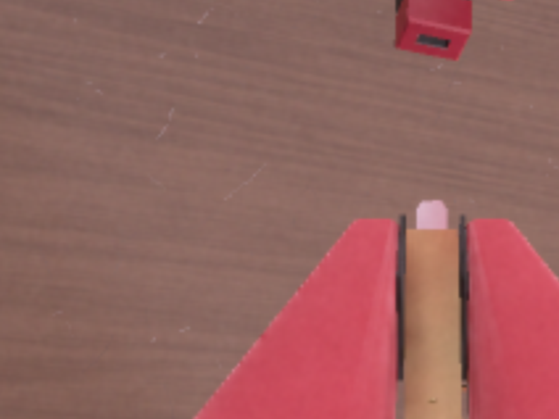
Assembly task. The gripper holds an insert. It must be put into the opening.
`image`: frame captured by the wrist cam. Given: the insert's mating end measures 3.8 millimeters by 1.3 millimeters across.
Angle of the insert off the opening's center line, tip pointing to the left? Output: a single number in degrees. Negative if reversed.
0
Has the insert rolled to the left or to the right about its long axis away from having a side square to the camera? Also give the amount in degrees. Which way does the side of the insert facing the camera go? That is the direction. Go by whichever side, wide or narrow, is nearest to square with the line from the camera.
Unclear from this view: somewhere between 13° left and 20° right. A closer look or another angle would help.
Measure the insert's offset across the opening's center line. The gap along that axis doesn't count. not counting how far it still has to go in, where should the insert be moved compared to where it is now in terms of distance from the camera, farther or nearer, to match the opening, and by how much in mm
nearer, 2 mm
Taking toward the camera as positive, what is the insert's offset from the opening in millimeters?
-2 mm
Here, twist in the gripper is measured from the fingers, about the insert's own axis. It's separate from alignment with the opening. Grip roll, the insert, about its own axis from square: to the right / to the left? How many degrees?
Hard to tell from this view: somewhere between 27° left and 6° right. I'd look again from closer, or from another side.
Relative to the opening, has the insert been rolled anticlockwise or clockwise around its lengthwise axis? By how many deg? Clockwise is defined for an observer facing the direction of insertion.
Can't tell exactly from this view: probably between 5° anticlockwise and 39° anticlockwise. I'd look again from closer, or from another side.
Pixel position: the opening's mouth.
[433, 41]
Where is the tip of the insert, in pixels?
[431, 202]
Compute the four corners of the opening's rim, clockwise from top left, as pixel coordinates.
[420, 34], [449, 40], [445, 48], [416, 42]
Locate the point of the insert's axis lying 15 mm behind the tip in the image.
[432, 310]
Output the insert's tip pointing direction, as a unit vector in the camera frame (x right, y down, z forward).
[-0.02, -0.84, 0.54]
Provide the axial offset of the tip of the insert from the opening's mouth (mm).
25
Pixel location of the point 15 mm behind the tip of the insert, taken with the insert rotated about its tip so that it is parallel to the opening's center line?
[431, 310]
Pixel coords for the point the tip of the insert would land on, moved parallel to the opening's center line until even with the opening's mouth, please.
[431, 50]
